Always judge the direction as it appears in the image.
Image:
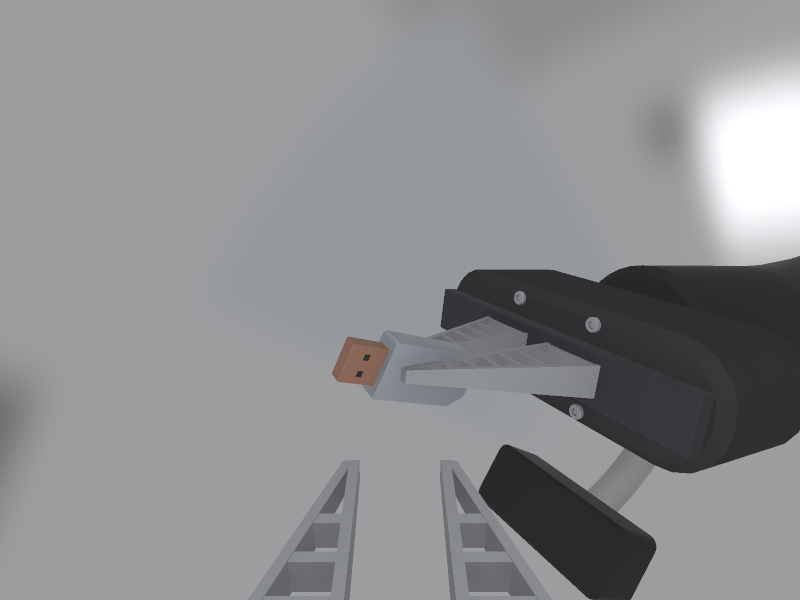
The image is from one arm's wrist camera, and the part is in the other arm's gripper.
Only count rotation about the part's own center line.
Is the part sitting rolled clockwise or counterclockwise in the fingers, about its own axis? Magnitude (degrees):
clockwise, 10 deg
